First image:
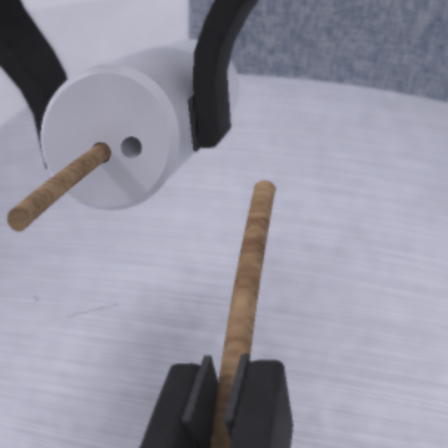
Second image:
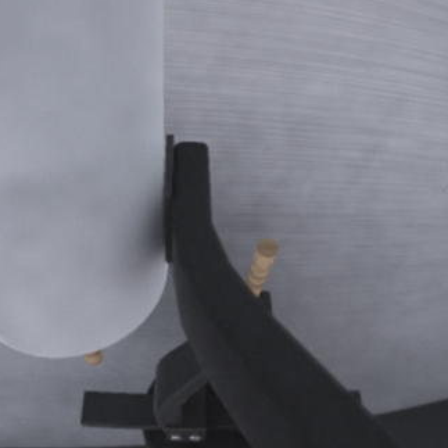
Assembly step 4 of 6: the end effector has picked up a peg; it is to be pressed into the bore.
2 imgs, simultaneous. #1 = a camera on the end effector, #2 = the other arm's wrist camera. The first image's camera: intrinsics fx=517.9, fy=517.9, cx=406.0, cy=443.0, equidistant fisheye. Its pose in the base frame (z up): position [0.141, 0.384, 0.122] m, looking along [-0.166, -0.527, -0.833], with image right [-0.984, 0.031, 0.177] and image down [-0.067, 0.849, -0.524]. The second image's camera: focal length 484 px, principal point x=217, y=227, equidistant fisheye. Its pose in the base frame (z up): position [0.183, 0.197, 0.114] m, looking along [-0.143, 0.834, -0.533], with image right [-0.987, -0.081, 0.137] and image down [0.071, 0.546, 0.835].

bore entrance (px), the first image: x=131, y=147
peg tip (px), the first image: x=264, y=188
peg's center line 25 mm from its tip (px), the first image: x=249, y=271
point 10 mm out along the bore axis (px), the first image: x=113, y=161
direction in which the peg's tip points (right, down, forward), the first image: [-0.06, -0.91, 0.41]
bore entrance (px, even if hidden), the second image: x=106, y=263
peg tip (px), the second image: x=267, y=247
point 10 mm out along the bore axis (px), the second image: x=112, y=294
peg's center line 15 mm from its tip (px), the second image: x=258, y=271
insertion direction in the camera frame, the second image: [0.06, -0.68, -0.73]
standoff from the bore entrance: 7.9 mm
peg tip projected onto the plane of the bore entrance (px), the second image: x=272, y=222
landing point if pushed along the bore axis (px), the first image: x=270, y=177

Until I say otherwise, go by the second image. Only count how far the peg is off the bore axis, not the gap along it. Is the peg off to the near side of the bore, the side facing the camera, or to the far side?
far

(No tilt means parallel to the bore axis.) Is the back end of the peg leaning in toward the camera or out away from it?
away
